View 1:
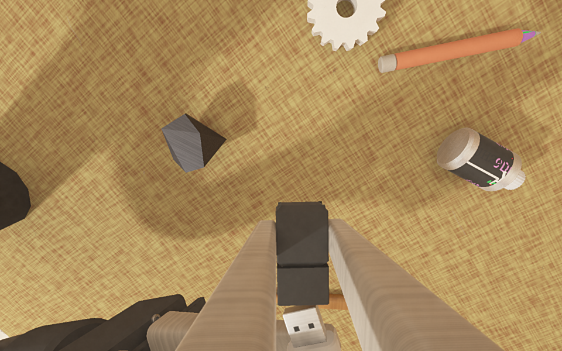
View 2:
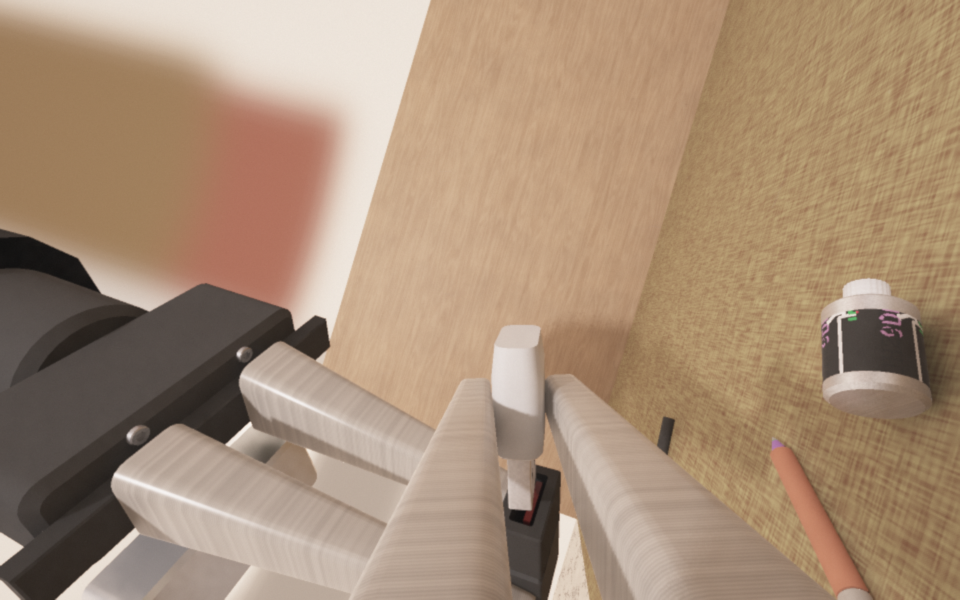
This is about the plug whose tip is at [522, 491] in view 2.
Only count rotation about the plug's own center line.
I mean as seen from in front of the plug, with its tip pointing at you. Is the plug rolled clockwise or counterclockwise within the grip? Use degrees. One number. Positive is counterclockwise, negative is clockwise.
11
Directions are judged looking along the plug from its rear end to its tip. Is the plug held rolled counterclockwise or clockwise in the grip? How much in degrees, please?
clockwise, 11 degrees
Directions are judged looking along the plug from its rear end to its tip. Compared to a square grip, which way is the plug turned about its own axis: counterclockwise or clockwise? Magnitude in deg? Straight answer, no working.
clockwise, 11 degrees
